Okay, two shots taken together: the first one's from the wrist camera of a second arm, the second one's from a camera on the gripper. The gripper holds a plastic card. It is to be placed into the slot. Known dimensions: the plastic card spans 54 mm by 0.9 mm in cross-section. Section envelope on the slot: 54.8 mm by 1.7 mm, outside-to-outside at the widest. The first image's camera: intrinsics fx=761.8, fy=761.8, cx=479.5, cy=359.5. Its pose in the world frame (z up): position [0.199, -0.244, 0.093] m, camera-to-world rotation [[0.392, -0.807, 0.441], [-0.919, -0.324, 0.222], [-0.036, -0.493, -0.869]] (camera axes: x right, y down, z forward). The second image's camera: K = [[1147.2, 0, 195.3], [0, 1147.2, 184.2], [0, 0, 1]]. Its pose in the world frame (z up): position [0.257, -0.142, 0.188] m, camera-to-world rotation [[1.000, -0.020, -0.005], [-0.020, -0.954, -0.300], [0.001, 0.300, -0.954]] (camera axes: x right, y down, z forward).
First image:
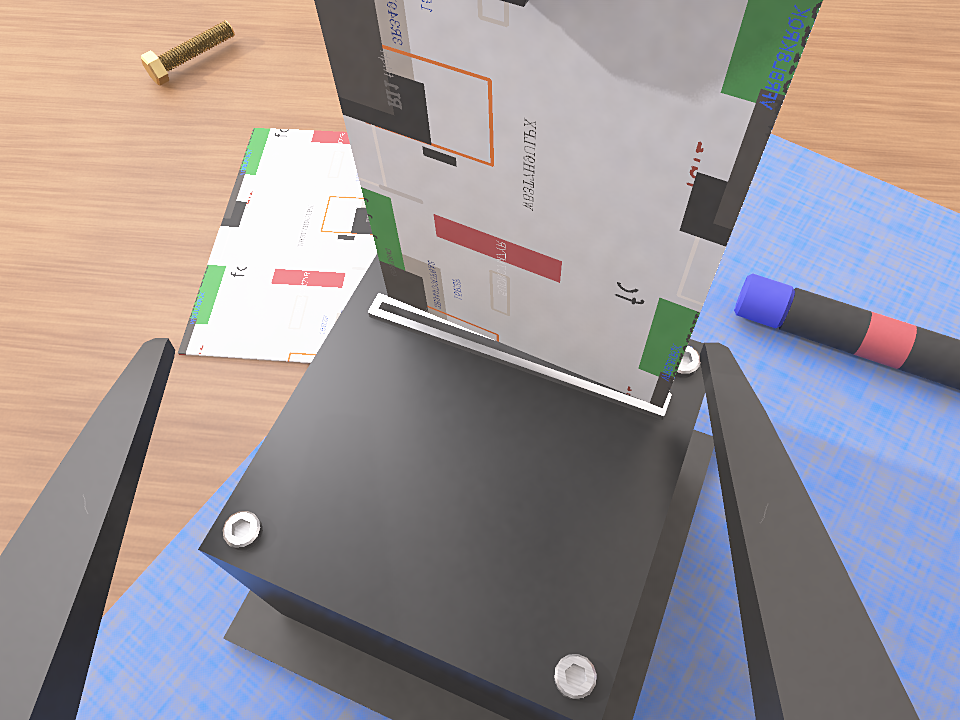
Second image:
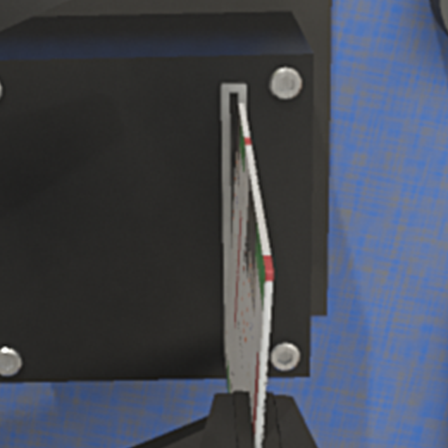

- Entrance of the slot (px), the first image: (513, 351)
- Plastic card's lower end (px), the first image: (519, 348)
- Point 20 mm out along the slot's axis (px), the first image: (514, 288)
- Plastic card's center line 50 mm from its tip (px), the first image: (523, 141)
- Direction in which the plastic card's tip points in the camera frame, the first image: [0.04, 0.49, 0.87]
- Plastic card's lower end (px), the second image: (234, 236)
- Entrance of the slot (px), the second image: (235, 226)
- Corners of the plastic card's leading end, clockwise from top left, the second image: (238, 110), (243, 110), (230, 354), (225, 354)
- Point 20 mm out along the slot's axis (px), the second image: (239, 263)
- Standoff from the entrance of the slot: 2 mm
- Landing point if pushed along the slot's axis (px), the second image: (233, 232)
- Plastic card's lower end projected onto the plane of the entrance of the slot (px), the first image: (519, 354)
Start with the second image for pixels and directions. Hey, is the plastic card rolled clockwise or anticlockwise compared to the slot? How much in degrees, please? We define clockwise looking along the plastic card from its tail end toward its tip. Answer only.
Clockwise, 3°
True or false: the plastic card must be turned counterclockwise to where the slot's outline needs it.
True
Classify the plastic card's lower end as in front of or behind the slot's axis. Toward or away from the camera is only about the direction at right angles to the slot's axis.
Behind
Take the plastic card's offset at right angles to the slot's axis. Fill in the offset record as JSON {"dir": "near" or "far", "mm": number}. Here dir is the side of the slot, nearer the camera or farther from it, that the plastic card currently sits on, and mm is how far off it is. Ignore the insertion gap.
{"dir": "far", "mm": 1}
